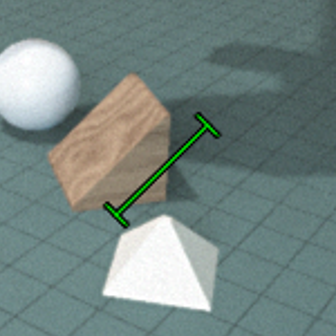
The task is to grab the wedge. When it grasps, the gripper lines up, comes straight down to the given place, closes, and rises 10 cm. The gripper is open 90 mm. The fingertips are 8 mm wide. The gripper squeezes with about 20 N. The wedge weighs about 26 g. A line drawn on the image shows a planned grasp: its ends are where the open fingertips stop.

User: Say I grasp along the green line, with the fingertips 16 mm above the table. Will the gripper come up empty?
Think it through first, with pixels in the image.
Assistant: Open fingertips: (116, 214) and (207, 125)
Way in: clear.
The fingers overlap it by 24 mm from their tips.
They meet a corner or a slope.
That's too steep for friction to hold.
Answer: Yes
